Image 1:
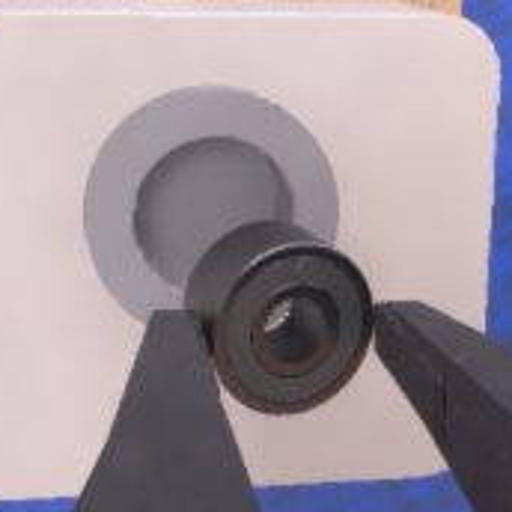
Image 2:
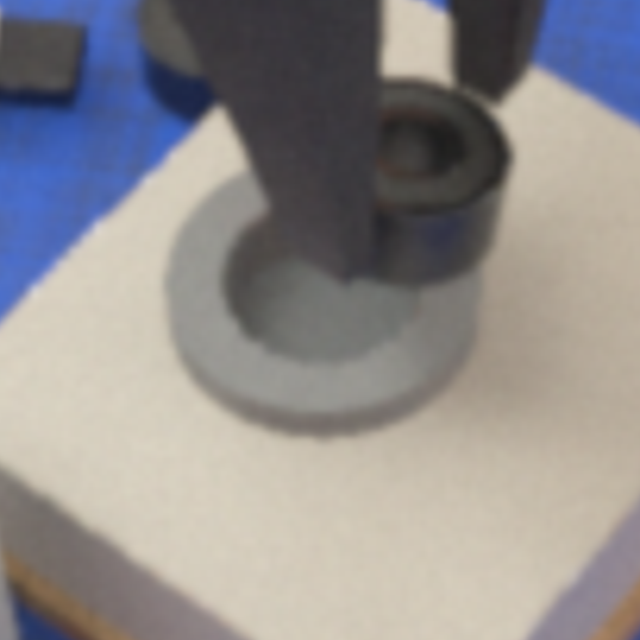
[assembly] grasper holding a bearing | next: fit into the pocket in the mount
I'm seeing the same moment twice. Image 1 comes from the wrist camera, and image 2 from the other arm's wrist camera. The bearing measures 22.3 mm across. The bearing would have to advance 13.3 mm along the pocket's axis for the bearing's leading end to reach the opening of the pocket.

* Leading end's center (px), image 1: [261, 302]
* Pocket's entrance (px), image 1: [214, 218]
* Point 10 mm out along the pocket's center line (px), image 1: [228, 238]
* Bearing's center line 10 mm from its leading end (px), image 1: [295, 329]
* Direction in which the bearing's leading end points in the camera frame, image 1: [-0.34, -0.14, 0.93]
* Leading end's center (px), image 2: [398, 214]
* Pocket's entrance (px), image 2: [322, 277]
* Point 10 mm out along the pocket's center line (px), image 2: [320, 222]
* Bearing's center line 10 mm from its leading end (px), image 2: [410, 145]
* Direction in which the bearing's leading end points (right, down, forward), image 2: [-0.11, 0.61, 0.78]
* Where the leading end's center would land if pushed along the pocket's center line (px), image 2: [398, 287]
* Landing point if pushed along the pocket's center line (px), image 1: [241, 270]
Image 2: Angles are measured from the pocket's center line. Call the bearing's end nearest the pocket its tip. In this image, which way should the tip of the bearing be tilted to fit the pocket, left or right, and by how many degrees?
Right, 7 degrees
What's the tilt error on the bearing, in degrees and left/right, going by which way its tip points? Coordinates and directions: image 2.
7° left
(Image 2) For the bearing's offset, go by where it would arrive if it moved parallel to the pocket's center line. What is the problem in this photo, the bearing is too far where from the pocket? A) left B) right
B
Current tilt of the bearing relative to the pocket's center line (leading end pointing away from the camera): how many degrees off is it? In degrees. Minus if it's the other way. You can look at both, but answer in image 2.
-9
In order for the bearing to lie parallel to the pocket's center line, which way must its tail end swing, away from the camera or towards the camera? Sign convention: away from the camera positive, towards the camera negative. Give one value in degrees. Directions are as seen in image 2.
-9
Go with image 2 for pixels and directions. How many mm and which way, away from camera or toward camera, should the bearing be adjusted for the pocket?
2 mm away from the camera.
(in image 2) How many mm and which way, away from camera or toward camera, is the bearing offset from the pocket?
2 mm toward the camera.
